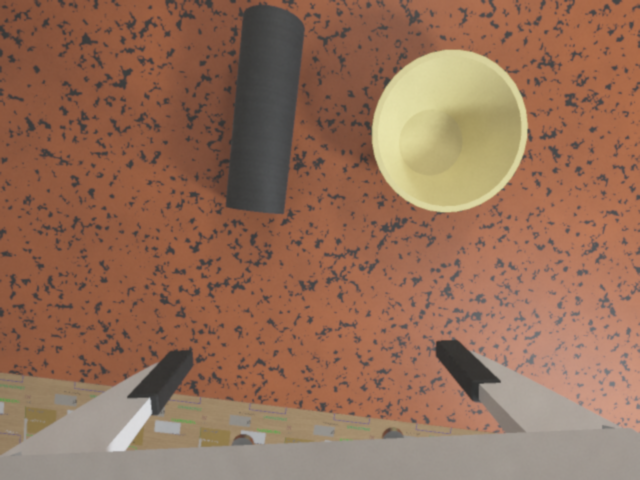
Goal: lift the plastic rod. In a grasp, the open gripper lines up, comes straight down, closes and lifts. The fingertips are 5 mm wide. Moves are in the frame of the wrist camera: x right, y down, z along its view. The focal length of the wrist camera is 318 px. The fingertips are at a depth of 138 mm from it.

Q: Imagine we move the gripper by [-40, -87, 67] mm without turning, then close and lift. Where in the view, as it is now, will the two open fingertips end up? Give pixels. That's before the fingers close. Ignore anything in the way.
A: [172, 183] and [336, 179]

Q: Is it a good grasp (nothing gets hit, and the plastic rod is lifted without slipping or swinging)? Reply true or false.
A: true

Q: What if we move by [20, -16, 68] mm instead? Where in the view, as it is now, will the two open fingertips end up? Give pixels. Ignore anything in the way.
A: [266, 294] and [428, 289]

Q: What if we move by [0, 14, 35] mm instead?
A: [219, 360] and [412, 353]

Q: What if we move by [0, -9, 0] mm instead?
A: [193, 336] and [435, 327]

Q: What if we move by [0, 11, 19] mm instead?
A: [209, 365] and [421, 356]

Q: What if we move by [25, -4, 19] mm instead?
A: [261, 334] and [472, 326]

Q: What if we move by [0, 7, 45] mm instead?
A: [225, 341] and [407, 334]

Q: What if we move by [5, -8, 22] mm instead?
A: [220, 324] and [429, 317]

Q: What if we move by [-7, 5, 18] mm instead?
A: [194, 354] and [408, 346]
